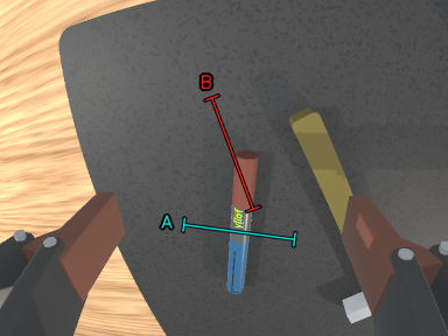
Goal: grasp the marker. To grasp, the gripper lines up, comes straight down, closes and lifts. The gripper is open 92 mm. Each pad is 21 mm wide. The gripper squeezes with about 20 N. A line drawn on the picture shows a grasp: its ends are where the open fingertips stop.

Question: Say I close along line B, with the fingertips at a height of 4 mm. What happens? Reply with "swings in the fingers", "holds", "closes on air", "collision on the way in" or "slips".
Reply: collision on the way in
